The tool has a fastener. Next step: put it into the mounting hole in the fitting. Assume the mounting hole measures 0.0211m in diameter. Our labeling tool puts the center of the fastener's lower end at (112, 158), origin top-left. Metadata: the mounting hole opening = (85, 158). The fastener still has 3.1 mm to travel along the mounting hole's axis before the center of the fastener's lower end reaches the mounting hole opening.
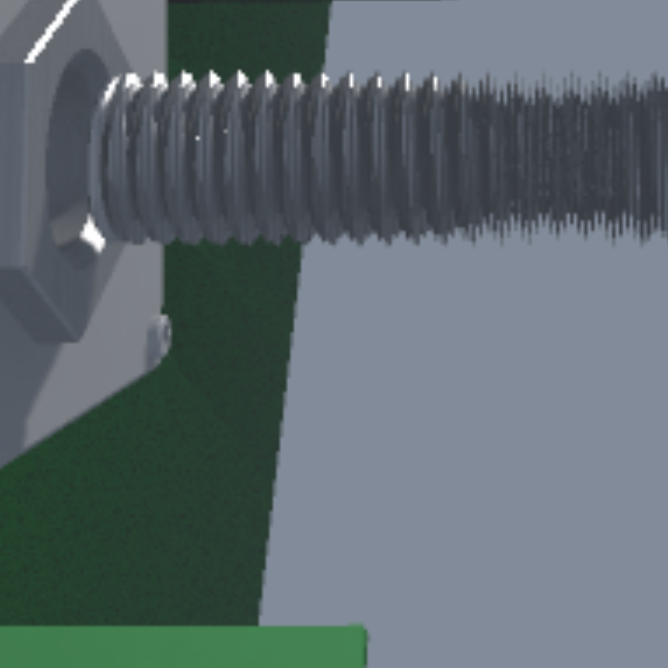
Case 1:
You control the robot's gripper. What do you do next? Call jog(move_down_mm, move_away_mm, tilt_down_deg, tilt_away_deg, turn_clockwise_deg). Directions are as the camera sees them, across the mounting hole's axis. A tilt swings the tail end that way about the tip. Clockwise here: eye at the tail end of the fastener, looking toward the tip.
jog(-0.1, 0.0, -1, 0, 0)
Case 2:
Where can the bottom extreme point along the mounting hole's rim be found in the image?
(82, 251)
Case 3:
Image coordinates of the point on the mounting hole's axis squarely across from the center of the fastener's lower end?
(112, 157)
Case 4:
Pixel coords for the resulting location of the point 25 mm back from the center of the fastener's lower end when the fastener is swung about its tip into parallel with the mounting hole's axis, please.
(328, 155)
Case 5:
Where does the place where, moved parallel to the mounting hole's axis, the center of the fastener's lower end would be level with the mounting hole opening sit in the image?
(85, 158)
